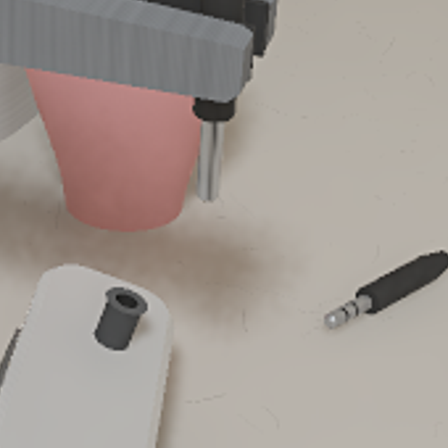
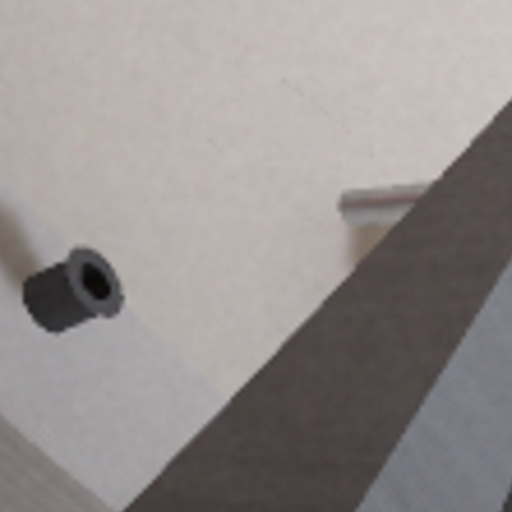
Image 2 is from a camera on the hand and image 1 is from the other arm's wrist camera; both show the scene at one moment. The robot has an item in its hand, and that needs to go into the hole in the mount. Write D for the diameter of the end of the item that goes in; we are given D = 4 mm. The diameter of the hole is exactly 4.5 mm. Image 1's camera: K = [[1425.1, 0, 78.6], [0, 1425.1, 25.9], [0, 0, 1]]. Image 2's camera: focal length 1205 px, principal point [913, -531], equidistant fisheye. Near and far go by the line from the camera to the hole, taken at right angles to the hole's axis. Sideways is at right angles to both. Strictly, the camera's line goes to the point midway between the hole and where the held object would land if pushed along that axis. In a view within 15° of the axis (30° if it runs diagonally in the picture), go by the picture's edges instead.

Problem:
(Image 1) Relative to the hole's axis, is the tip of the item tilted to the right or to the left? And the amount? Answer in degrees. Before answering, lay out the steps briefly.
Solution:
Tip at [207, 197]
30 mm back along its center line: [218, 50]
If it were straight, that would be at [269, 46]
The difference has a component of 45.6 px to the left
At about 6.1 px/mm, that's 45.6 / 6.1 = 7.5 mm
Its rear end leans asin(7.5 / 30) = 14° that way, so its tip points to the right
Final answer: 14 degrees right
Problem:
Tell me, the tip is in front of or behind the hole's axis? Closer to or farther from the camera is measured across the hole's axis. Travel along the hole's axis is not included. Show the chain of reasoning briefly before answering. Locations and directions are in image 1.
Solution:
Image 1: tip at [207, 197], hole at [126, 300]
Image 2: tip at [345, 209], hole at [95, 281]
Let g be the gap along the axis, d the offset away from image 1's camera, and s the offset to the right in image 1
s ≈ 6.3 mm
In image 1 it looks 21.8 mm out along the axis: 0.86 g + 0.51 d - 0.01 s = 21.8
In image 2 it looks 4.6 mm across the axis (down is positive): -0.94 d - 0.35 s = 4.6
Solving: g = 29.7 mm, d = -7.2 mm
Final answer: in front
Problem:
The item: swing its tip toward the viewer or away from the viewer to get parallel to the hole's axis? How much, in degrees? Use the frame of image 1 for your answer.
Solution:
12 degrees toward
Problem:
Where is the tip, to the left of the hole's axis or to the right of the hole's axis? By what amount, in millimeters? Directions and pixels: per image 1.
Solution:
6.3 mm right
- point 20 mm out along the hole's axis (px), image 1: [162, 212]
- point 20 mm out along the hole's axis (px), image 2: [218, 223]
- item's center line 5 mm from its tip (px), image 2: [383, 205]
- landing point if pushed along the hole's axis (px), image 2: [156, 298]
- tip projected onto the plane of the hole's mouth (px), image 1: [150, 333]
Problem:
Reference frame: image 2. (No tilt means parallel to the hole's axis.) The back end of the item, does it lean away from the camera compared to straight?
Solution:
No
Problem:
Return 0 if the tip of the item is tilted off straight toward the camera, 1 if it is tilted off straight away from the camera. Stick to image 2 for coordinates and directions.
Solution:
1
